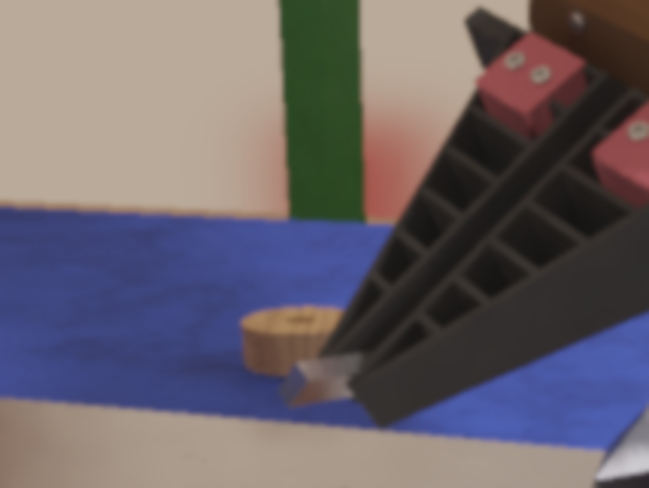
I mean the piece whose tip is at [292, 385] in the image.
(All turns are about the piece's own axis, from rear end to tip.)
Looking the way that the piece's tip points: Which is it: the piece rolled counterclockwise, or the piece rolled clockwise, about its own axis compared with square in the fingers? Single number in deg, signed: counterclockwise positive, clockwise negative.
+18
